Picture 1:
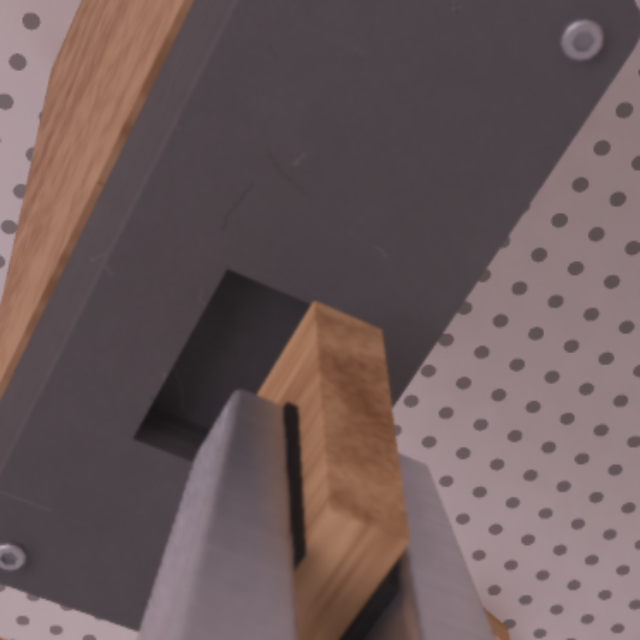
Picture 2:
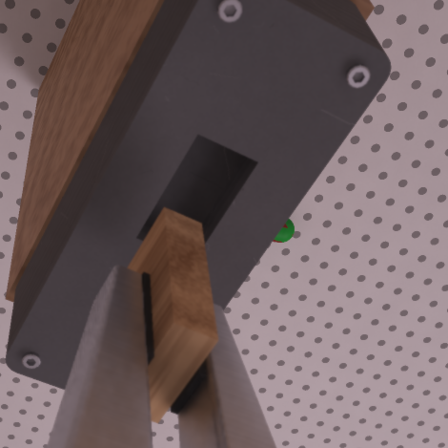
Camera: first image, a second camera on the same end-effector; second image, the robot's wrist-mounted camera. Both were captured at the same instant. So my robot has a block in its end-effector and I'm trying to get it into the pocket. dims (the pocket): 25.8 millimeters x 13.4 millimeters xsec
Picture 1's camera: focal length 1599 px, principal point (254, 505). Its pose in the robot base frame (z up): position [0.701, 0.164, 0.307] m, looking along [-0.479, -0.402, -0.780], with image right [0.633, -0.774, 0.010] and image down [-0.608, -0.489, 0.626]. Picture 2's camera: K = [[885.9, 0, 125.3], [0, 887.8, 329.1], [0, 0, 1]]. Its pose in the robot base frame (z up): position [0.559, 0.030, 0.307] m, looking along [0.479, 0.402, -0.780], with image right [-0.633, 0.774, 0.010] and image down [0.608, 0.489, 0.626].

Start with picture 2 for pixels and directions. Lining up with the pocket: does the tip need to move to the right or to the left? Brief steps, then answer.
Tip at (157, 256), pocket at (195, 201)
Gap along the axis ≈ 10.5 mm
Pushed straight in, it lands at (155, 226)
Its miss has a component of 42.4 px to the left
Scale that way ≈ 4.99 px/mm
Offset = 42.4 / 4.99 = 8.5 mm
=> Right

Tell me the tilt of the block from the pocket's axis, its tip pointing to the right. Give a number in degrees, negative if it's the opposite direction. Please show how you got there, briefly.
Tip at (157, 256)
30 mm back along its center line: (164, 356)
If it were straight, that would be at (164, 356)
The difference has a component of 0.0 px to the right
At about 5.98 px/mm, that's 0.0 / 5.98 = 0.0 mm
Its tail end leans asin(0.0 / 30) = 0° that way
=> 0

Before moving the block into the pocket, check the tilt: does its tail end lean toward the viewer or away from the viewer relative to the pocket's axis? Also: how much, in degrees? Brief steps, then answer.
If it were straight, the block would be seen about 34° from end-on
It's seen about 34° from end-on
Its tail end leans 34 - 34 = 0°
=> 0°

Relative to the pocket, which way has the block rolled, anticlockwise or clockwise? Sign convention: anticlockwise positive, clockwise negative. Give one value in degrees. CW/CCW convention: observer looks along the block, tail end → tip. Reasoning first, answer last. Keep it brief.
Across its tip, its midline runs from (139, 248) to (175, 263)
Matched to the pocket, that would run from (138, 248) to (175, 263)
So it's rolled about 0°
=> 0

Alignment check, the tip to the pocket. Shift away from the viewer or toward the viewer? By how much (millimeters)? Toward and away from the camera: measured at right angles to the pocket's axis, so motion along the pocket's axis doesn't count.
4.9 mm toward

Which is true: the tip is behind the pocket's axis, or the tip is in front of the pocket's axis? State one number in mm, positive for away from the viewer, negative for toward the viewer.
4.9

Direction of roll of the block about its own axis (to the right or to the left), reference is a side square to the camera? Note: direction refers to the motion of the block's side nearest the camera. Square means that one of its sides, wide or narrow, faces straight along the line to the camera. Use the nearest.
Right
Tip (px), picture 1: (302, 387)
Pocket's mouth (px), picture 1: (230, 378)
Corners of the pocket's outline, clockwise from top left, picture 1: (227, 268), (334, 314), (233, 478), (132, 438)
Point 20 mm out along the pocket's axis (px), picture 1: (230, 485)
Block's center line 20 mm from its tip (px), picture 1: (309, 503)
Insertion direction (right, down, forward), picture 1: [-0.01, -0.63, 0.78]
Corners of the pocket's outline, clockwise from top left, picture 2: (197, 134), (258, 162), (193, 261), (136, 238)
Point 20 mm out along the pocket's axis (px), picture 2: (203, 258)
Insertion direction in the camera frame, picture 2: [-0.01, -0.63, 0.78]
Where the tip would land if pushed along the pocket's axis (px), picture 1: (299, 334)

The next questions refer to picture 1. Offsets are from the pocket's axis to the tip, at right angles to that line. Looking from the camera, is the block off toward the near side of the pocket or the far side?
Near side

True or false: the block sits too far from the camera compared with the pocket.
False
